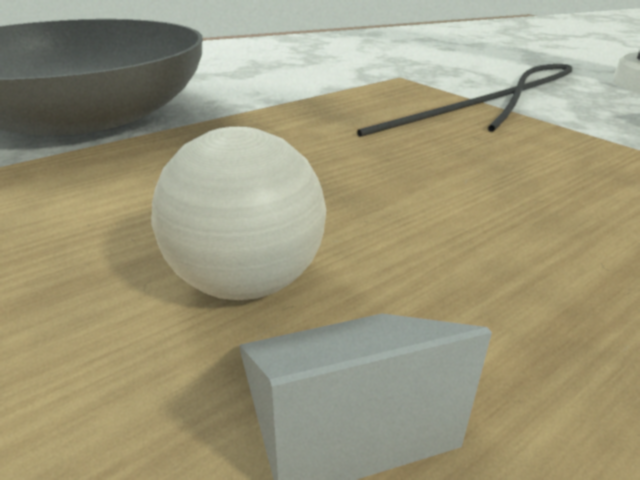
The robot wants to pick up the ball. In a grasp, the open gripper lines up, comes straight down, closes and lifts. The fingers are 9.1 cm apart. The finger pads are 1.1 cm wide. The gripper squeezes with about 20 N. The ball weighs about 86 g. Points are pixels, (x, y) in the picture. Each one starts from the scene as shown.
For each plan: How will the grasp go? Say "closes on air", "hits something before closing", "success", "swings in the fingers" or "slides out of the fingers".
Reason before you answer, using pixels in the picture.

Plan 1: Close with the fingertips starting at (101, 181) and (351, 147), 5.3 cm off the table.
Way in: clear.
The fingers overlap it by 1.2 cm from their tips.
They meet a corner or a slope.
That's too steep for friction to hold.
Answer: slides out of the fingers

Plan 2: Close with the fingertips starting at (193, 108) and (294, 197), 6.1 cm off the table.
Way in: clear.
The fingers overlap it by 0.4 cm from their tips.
They meet a corner or a slope.
That's too steep for friction to hold.
Answer: slides out of the fingers

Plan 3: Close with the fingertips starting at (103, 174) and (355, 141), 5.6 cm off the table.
Way in: clear.
The fingers overlap it by 0.9 cm from their tips.
They meet a corner or a slope.
That's too steep for friction to hold.
Answer: slides out of the fingers

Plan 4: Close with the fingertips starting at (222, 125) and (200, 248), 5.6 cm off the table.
Way in: clear.
The fingers overlap it by 0.9 cm from their tips.
They meet a corner or a slope.
That's too steep for friction to hold.
Answer: slides out of the fingers
